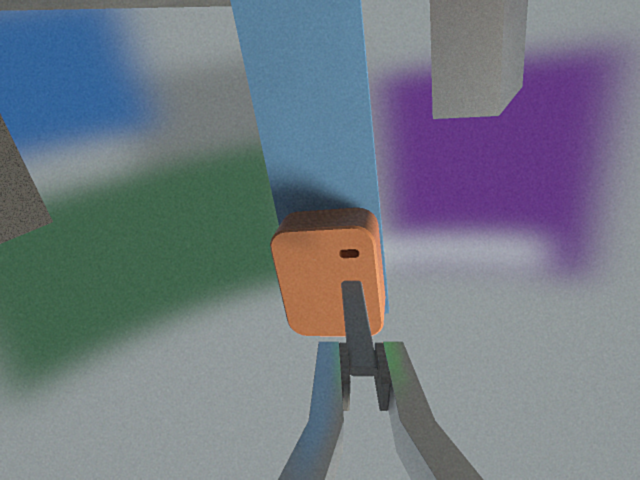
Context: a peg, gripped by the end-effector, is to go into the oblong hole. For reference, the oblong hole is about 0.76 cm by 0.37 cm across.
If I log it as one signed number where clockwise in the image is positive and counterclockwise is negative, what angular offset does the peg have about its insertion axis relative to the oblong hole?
9°

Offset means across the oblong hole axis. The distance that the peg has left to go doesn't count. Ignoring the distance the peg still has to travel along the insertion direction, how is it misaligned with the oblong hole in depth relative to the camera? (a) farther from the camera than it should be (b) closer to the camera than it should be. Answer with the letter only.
a

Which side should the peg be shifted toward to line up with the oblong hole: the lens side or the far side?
the lens side

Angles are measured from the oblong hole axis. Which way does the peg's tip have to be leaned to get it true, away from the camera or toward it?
Toward

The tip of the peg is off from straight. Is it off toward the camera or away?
away

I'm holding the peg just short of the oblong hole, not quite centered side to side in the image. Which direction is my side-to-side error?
Rightward.

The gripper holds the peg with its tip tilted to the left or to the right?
The tip is tilted to the left.
